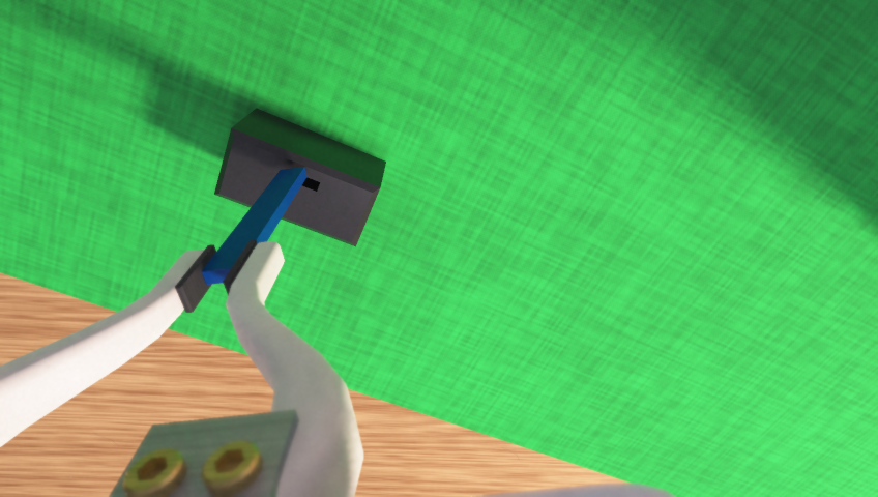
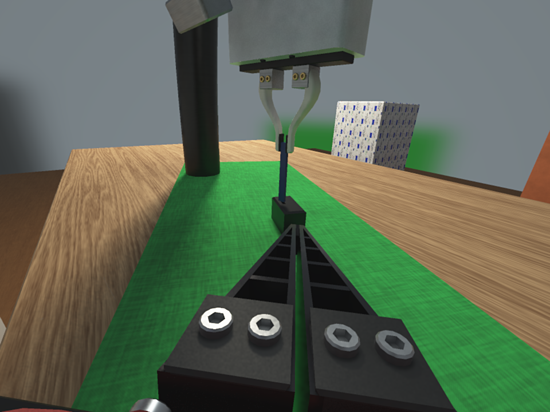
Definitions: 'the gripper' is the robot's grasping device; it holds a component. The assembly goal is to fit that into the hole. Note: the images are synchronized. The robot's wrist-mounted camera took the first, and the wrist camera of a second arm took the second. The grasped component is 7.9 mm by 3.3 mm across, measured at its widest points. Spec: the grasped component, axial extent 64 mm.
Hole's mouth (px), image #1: [306, 182]
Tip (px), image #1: [293, 172]
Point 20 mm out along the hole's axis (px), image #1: [292, 206]
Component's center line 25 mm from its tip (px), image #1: [272, 203]
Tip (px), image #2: [281, 201]
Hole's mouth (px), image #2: [283, 202]
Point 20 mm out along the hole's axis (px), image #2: [284, 185]
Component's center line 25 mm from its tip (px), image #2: [282, 179]
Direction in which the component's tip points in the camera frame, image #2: [-0.04, 0.92, 0.38]
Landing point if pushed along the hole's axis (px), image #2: [281, 204]
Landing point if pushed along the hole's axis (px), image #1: [296, 168]

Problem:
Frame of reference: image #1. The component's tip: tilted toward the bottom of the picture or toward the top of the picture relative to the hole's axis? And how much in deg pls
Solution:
0°

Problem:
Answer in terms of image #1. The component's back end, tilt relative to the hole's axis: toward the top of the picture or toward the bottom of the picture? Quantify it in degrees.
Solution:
0°

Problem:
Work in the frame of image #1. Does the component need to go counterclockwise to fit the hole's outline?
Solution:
No

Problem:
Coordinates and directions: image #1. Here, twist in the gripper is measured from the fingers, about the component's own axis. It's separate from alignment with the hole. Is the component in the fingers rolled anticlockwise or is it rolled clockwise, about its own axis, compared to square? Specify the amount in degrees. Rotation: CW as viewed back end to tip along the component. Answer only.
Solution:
0°

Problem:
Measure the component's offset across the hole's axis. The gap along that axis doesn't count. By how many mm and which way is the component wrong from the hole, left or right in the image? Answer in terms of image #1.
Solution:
2.7 mm left

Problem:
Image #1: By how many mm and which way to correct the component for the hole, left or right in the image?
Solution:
2.7 mm right

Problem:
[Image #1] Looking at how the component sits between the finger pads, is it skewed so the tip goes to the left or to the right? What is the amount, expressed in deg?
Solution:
0°

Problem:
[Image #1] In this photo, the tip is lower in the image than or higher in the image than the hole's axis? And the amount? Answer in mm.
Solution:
4.7 mm higher

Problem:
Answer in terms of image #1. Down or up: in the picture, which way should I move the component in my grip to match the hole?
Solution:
down
